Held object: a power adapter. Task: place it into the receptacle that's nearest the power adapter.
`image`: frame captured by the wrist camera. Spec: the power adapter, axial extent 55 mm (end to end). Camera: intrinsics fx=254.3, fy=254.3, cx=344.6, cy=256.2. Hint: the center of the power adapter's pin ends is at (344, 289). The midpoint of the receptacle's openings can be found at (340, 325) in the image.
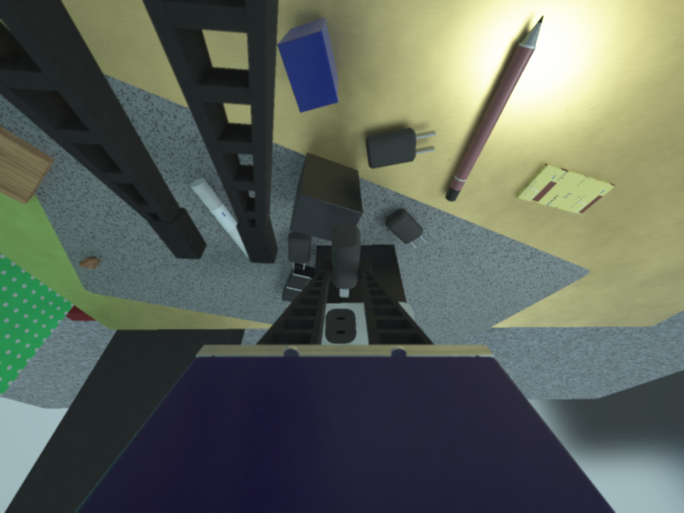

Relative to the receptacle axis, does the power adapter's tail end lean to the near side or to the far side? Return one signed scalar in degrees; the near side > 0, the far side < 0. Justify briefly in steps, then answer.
If it were straight, the power adapter would be seen about 35° from end-on
It's seen about 35° from end-on
Its tail end leans 35 - 35 = 0°
=> 0
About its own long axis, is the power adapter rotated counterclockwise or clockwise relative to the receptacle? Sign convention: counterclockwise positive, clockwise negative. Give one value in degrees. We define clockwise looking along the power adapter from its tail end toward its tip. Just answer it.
-1
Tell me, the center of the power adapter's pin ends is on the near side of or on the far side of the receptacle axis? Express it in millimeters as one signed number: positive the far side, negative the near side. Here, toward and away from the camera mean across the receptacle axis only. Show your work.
Tip at (344, 289), receptacle at (340, 325)
Gap along the axis ≈ 41.3 mm
Pushed straight in, it lands at (344, 316)
Its miss has a component of 8.5 px to the far side
Scale that way ≈ 1.06 px/mm
Offset = 8.5 / 1.06 = 8.0 mm
=> 8.0
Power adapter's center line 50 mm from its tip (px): (346, 241)
